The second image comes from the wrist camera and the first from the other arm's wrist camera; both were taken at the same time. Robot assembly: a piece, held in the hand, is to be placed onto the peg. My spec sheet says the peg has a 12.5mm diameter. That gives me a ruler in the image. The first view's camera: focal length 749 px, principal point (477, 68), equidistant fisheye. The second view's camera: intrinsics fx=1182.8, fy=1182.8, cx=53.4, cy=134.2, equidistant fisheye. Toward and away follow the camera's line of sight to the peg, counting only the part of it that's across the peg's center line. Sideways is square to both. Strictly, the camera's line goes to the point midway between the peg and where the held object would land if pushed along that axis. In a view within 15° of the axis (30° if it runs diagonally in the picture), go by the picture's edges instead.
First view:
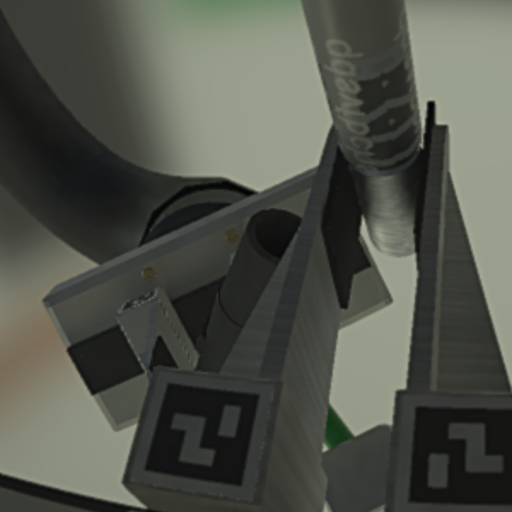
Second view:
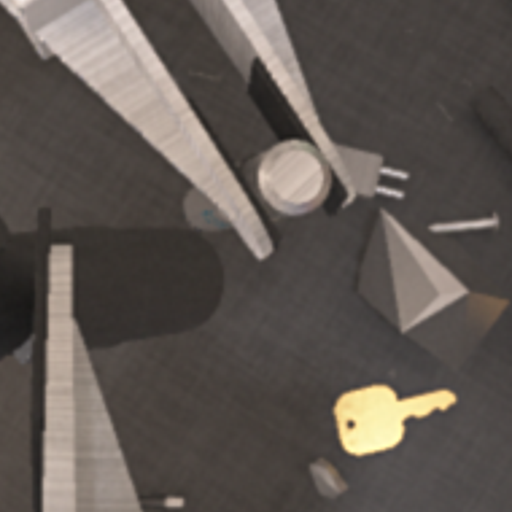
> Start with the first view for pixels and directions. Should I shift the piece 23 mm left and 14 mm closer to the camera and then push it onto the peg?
Not yet. That move goes the wrong way. Tilt the piece's rear end 33° right and 3° farther from the camera, pivoting on its leading end. Move the piece 23 mm right and 14 mm closer to the camera. Then push it straight on.
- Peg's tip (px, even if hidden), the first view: (401, 233)
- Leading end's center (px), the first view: (283, 236)
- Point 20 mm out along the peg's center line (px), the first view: (411, 279)
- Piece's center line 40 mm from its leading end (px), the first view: (237, 336)
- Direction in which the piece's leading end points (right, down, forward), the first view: [0.46, -0.77, -0.45]
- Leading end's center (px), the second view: (177, 280)
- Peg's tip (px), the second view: (297, 176)
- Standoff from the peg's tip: 9 mm
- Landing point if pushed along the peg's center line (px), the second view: (173, 278)
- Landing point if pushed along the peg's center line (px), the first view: (273, 215)

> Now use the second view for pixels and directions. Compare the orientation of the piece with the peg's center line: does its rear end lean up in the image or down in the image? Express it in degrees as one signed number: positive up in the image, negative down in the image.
-1
